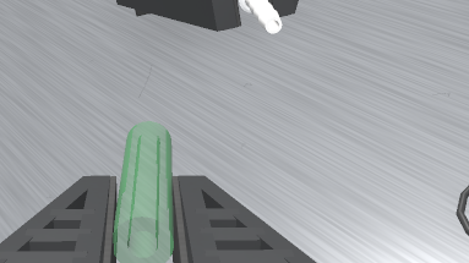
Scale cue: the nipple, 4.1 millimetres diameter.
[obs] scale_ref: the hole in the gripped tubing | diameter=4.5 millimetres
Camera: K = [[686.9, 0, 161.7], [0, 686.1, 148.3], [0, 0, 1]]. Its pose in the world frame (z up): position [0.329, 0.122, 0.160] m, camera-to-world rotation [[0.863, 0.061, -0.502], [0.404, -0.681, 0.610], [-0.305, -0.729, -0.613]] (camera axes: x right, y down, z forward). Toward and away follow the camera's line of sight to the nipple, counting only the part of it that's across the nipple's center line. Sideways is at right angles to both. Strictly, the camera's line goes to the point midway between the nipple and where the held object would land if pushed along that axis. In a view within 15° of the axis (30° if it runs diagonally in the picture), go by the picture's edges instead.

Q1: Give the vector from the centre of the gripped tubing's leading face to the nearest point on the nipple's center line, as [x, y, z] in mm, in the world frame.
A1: [24.1, 18.9, 14.3]
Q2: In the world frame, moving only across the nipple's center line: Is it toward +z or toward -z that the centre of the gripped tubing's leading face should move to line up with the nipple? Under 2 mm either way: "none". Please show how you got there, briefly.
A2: Move to the right ≈ 30.9 mm, along [0.83, 0.55, 0.02]
Move further from the camera ≈ -13.7 mm, along [0.12, -0.13, -0.98]
z: 30.9 × 0.02 + -13.7 × -0.98 = 14.0 mm
Final answer: +z
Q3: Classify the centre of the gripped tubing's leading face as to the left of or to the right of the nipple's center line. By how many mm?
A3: 30.9 mm left
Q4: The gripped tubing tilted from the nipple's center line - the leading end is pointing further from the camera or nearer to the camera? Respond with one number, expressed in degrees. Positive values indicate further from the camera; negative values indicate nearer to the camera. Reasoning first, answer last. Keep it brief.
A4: Leading end at x=148, y=142
30 mm back along its center line: x=144, y=209
If it were straight, that would be at x=160, y=224
The difference has a component of 18.8 px nearer to the camera
At about 5.16 px/mm, that's 18.8 / 5.16 = 3.6 mm
Its back end leans asin(3.6 / 30) = 7° that way, so its leading end points further from the camera
Final answer: +7
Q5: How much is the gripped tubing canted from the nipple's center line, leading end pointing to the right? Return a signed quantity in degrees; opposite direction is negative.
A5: +3
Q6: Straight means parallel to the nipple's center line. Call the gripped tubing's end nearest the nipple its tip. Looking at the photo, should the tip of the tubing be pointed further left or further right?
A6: It should be pointed further left.
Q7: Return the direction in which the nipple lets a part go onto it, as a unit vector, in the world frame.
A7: [-0.54, 0.82, -0.18]
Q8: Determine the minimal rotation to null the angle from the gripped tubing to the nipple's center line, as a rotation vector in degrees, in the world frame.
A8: [5, 4, 3]
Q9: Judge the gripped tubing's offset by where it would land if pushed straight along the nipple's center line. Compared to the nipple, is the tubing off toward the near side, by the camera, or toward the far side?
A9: Toward the far side, 13.7 mm.
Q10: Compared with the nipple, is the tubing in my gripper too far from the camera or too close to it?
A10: It's too far from the camera.
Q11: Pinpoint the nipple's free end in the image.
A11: x=273, y=25
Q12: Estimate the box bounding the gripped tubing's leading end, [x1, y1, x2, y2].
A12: [126, 120, 171, 162]
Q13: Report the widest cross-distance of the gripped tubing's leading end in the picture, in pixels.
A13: 45
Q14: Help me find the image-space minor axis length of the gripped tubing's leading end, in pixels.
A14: 42
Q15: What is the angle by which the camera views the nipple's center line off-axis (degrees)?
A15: 22
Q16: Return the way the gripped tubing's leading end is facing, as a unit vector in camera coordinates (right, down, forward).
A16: [0.00, -0.38, 0.93]
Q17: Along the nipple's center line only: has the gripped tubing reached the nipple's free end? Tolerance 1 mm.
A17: Yes
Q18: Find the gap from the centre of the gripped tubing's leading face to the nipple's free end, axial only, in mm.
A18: 0.9
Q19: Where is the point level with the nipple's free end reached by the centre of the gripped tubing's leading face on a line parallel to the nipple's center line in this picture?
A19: x=148, y=140
